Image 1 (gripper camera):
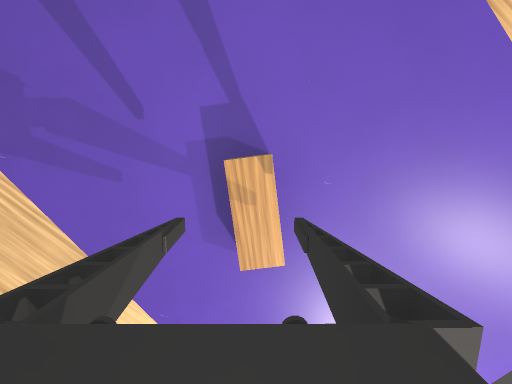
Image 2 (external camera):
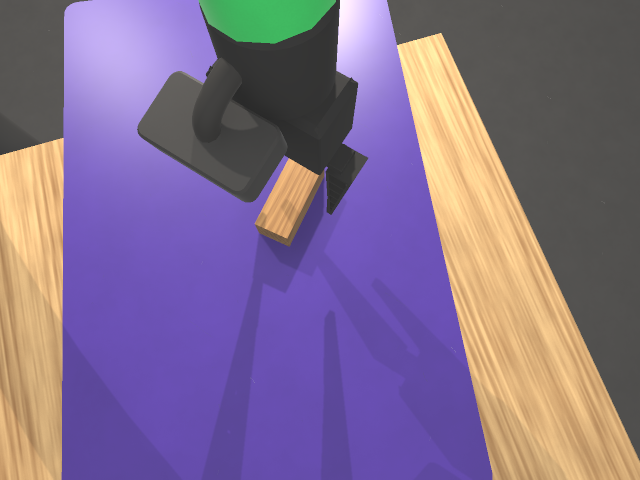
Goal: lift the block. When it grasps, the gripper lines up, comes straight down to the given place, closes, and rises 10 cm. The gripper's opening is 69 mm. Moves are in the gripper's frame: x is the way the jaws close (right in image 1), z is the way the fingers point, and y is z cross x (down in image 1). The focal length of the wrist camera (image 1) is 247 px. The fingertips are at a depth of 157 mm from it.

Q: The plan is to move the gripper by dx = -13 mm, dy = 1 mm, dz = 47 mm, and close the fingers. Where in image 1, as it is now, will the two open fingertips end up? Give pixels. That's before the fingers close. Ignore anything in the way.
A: (185, 208) and (269, 208)

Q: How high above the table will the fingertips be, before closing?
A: 11 mm

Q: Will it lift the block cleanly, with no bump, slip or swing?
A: No.
